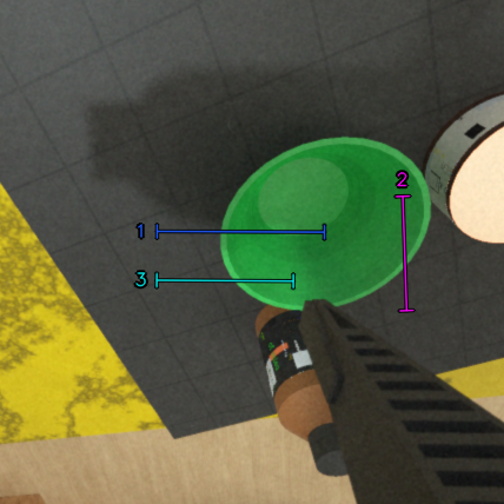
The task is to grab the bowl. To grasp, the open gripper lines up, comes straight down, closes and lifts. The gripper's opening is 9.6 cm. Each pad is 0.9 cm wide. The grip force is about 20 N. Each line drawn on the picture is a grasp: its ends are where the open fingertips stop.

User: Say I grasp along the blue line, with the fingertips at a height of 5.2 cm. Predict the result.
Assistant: The fingers miss it, and close on air.
